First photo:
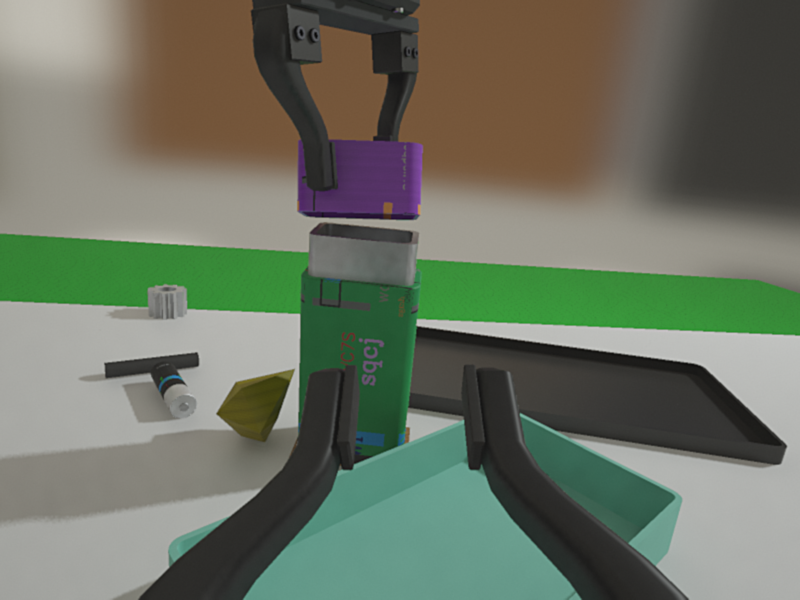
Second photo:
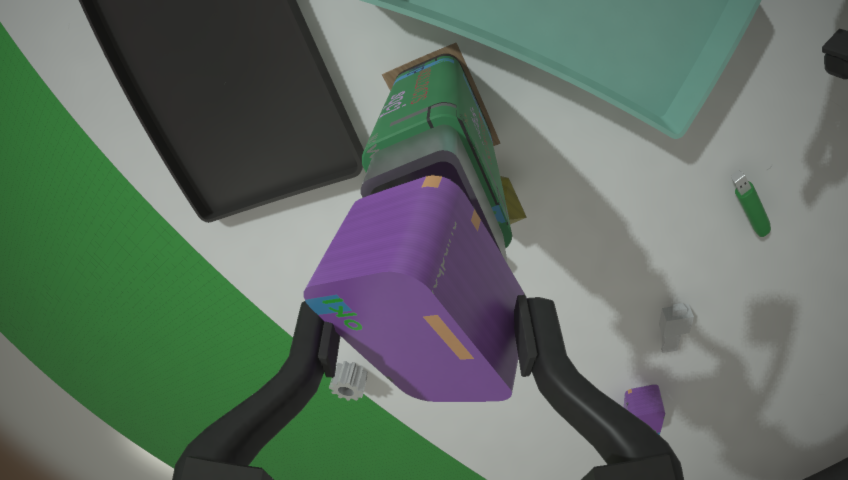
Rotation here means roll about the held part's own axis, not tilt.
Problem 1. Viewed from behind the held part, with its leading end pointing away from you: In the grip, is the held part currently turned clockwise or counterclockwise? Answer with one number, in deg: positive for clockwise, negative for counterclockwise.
-31
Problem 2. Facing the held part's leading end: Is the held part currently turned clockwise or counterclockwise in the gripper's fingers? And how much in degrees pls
31° clockwise
